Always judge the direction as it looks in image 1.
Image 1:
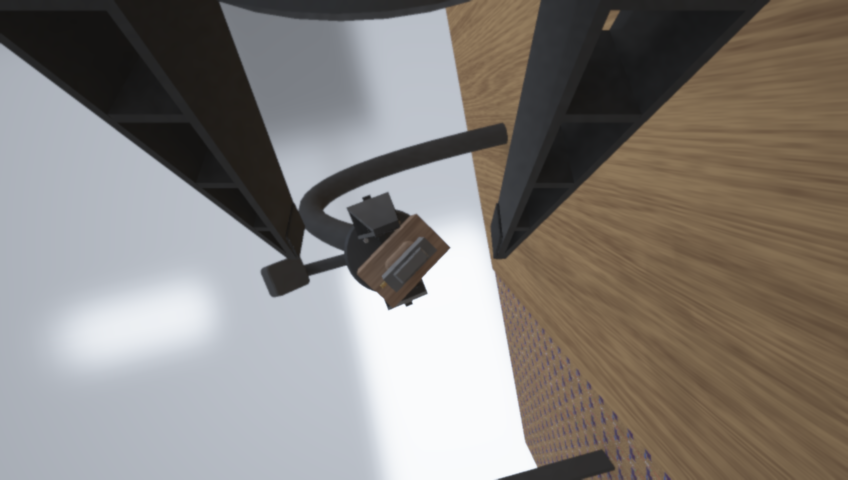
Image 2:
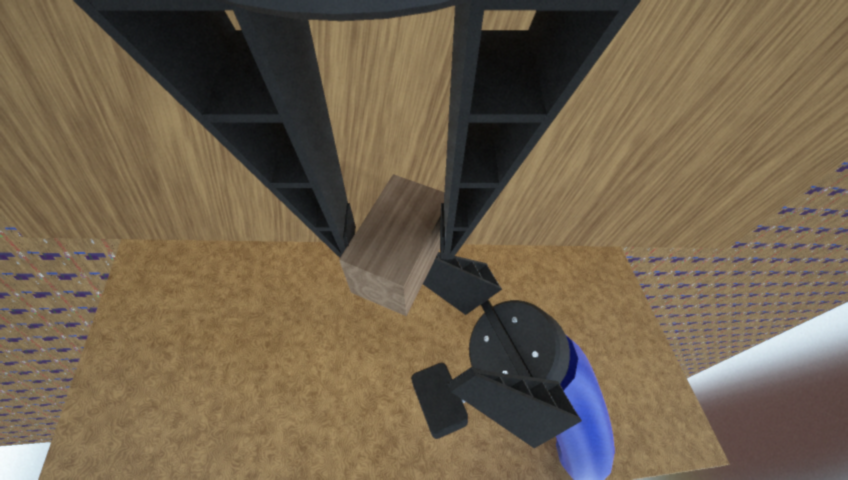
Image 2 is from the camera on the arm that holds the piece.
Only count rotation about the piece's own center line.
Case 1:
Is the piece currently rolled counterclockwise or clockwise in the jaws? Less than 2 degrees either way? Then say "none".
counterclockwise
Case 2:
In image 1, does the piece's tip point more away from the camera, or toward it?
toward
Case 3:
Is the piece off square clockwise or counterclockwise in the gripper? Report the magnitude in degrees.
24 degrees counterclockwise
